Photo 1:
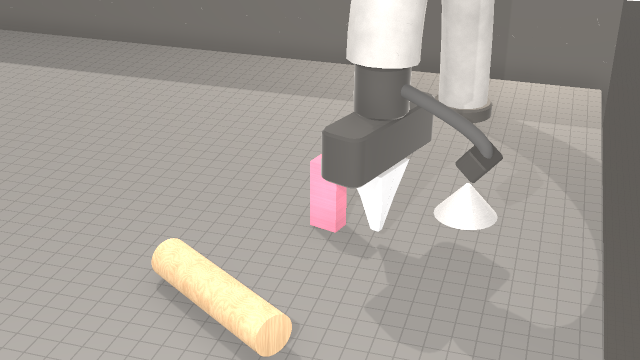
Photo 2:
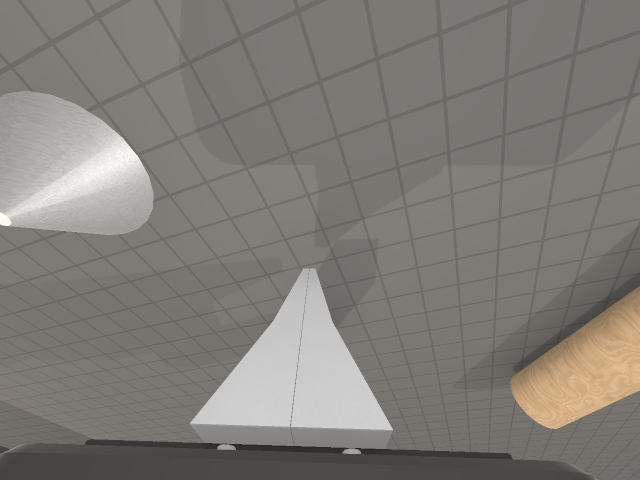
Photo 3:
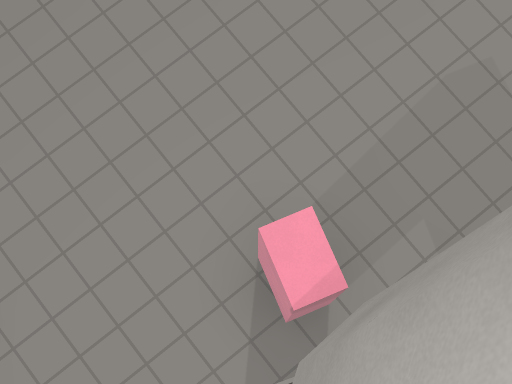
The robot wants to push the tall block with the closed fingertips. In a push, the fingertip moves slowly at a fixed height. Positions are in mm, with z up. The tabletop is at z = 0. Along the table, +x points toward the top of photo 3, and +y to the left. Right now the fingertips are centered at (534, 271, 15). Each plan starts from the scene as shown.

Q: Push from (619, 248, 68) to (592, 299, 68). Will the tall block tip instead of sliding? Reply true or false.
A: true

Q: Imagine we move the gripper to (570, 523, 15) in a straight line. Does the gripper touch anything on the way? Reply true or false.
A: true

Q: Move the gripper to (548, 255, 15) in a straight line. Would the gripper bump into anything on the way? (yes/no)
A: no

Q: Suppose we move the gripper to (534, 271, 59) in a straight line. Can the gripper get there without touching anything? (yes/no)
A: yes

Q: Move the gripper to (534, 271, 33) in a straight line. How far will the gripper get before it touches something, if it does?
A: All the way
